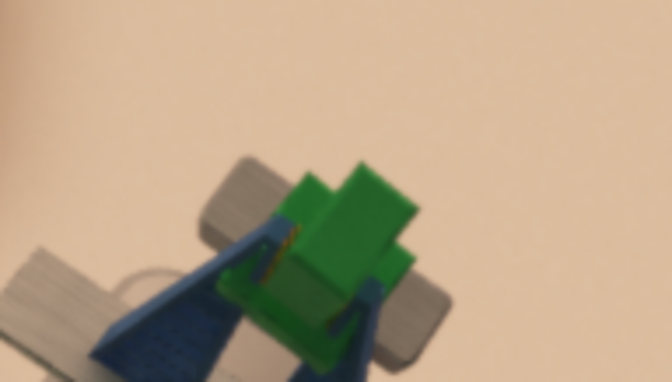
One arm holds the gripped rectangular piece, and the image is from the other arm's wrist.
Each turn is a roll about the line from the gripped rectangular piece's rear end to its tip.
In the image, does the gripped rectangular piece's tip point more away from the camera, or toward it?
toward
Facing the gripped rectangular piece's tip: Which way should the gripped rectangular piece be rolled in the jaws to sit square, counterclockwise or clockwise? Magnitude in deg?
4.6° counterclockwise
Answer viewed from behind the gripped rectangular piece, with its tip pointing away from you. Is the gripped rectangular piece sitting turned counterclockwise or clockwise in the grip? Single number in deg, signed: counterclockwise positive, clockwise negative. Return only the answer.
+4.6
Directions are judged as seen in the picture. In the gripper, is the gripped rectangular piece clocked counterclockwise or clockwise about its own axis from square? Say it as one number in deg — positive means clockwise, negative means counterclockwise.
+4.6
